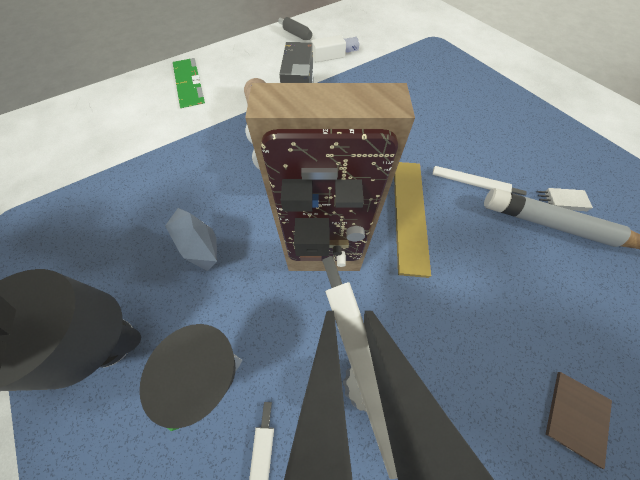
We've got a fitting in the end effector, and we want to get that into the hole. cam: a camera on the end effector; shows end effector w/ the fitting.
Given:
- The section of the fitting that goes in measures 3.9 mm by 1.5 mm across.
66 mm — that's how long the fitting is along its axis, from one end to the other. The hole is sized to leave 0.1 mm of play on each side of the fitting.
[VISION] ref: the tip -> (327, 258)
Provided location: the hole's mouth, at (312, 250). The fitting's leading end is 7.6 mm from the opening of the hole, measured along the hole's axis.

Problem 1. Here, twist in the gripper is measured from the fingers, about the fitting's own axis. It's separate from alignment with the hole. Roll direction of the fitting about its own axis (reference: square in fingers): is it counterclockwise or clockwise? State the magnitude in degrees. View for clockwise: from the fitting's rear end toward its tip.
Can't tell exactly from this view: probably between 0 deg and 42 deg counterclockwise. I'd look again from closer, or from another side.

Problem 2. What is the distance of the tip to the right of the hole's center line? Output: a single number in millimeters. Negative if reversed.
5.7

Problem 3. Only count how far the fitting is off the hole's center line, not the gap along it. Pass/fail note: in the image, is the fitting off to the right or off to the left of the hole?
Off to the right

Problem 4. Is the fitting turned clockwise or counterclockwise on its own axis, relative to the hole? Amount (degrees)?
Unclear from this view: somewhere between 18 deg counterclockwise and 60 deg counterclockwise. I'd look again from closer, or from another side.

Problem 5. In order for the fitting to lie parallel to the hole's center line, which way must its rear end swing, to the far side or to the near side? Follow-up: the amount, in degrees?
near side, 10 deg

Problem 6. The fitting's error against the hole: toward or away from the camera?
Toward

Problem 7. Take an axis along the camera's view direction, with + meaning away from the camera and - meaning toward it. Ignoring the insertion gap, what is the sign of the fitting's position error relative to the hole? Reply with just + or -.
-

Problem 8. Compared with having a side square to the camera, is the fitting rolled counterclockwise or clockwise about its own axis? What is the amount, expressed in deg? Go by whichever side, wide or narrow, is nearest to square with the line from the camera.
Hard to tell from this view: probably between 19 deg clockwise and 23 deg counterclockwise. I'd look again from closer, or from another side.

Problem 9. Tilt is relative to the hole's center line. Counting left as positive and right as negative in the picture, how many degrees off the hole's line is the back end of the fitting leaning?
-18°

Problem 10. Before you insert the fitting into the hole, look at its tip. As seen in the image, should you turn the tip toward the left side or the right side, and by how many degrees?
The right side, 18 degrees
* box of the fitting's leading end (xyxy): [321, 255, 332, 260]
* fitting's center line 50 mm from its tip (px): (381, 412)
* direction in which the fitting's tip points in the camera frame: [-0.31, -0.90, 0.29]
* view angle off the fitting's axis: 77 deg
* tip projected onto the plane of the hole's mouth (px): (327, 238)
